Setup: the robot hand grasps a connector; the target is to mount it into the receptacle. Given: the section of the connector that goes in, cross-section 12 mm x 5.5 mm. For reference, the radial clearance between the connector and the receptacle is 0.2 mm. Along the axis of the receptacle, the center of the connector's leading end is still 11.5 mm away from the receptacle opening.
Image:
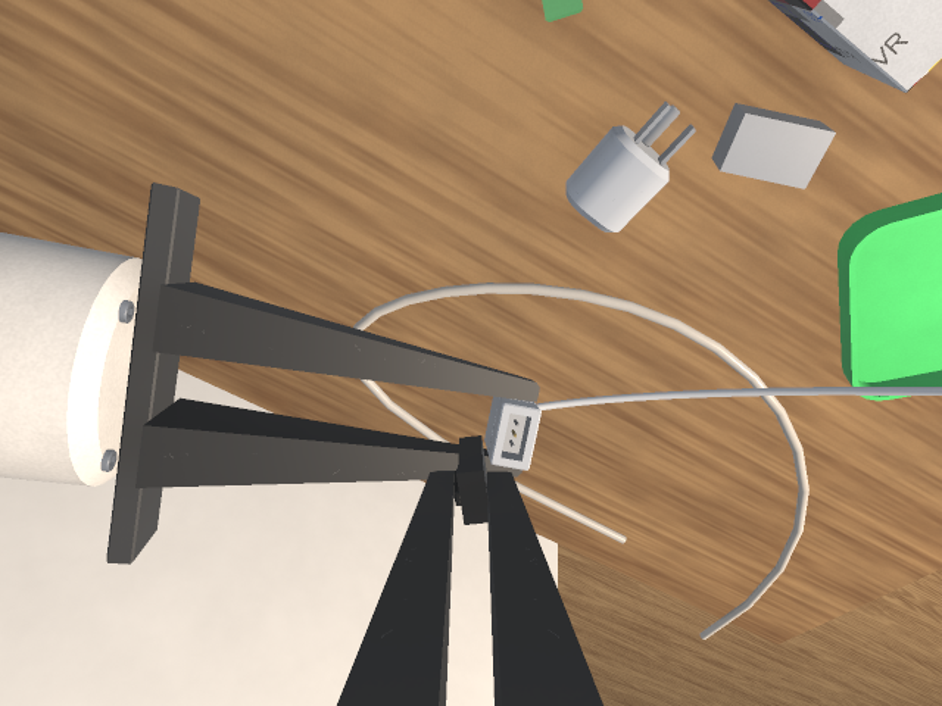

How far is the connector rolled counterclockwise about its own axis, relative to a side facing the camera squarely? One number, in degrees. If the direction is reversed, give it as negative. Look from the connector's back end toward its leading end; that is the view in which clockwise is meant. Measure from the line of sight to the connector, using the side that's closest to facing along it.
+7
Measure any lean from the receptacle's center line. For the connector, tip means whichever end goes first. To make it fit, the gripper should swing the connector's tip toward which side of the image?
Left
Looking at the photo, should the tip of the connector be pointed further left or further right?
It should be pointed further left.
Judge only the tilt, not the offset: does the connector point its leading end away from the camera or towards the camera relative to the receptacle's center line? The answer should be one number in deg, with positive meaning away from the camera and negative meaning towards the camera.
-12
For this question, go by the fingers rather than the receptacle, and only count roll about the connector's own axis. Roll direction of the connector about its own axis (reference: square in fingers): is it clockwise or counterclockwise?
Counterclockwise
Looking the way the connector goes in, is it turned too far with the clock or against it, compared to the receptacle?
Against it
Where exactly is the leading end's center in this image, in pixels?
(473, 457)
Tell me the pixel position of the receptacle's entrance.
(516, 437)
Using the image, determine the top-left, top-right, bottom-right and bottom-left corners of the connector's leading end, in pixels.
(459, 437), (481, 434), (487, 476), (465, 479)
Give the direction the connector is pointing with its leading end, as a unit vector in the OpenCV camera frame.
[0.00, -0.36, 0.93]
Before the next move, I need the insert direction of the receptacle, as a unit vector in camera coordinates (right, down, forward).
[-0.05, -0.14, 0.99]
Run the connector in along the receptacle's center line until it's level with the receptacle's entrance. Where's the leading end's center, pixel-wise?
(471, 444)
